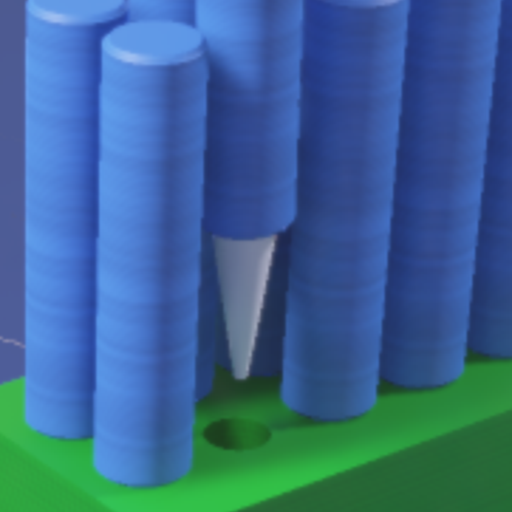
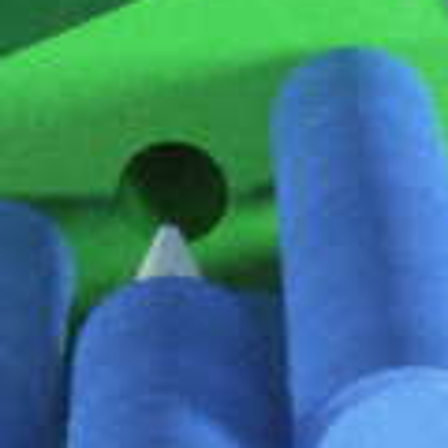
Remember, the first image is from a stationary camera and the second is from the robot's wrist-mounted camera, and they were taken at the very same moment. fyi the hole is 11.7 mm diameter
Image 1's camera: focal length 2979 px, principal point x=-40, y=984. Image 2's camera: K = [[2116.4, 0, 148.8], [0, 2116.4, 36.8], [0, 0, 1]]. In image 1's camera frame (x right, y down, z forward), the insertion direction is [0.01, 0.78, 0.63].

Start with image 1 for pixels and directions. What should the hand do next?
It's lined up and straight, so push it straight in.
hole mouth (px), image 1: x=236, y=434
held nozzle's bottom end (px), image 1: x=240, y=375
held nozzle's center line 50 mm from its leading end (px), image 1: x=247, y=91
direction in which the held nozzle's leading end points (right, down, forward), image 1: [0.04, 0.77, 0.64]
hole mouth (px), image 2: x=172, y=194
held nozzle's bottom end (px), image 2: x=168, y=235
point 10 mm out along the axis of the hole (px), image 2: x=170, y=231
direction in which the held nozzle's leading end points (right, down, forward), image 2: [0.00, -0.28, 0.96]
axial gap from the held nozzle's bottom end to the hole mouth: 10.9 mm
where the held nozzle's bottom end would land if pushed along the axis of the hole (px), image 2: x=171, y=194
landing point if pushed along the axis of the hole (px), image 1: x=237, y=433
